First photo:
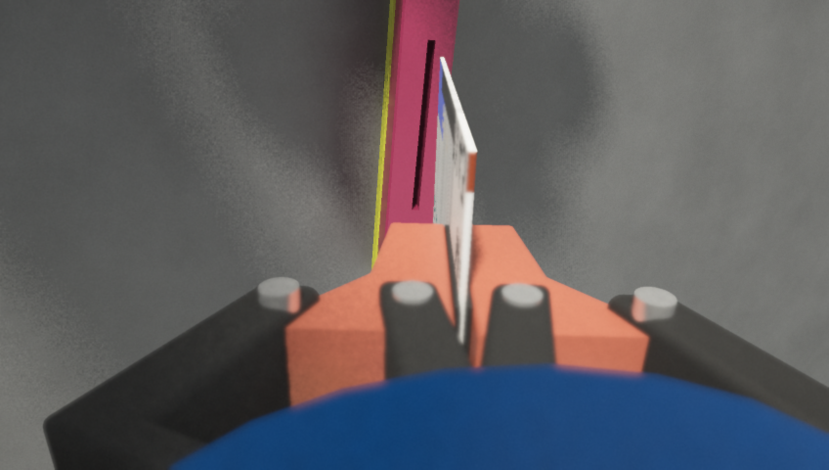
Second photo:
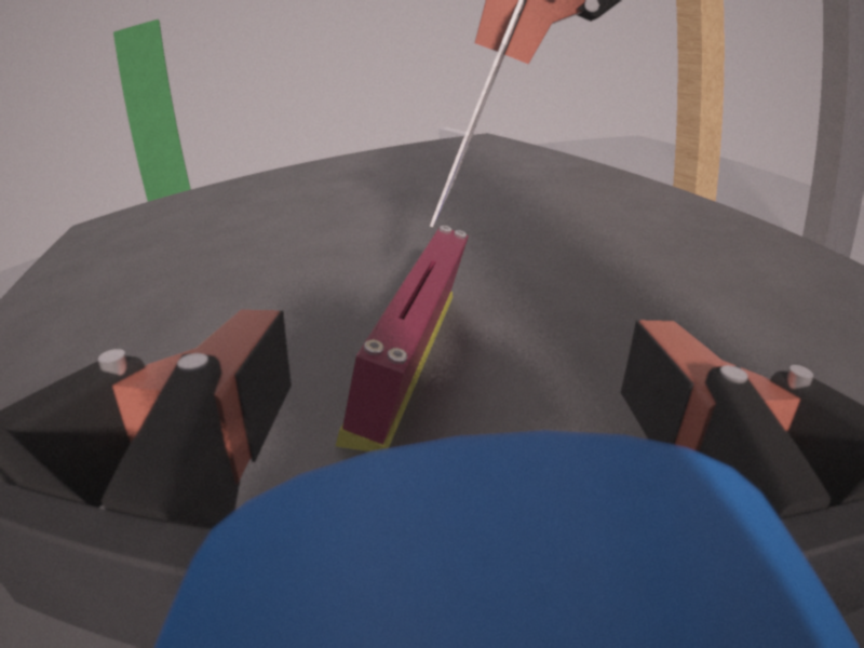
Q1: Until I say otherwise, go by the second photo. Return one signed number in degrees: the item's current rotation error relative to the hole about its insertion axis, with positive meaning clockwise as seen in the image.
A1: -4

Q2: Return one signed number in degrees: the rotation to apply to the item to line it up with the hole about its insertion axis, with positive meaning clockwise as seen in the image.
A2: 4

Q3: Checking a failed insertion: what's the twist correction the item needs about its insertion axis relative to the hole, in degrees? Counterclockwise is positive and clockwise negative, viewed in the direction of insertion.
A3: -4°

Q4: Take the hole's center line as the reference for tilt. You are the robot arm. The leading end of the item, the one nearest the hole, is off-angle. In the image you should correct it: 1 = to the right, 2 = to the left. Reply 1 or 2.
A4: 1
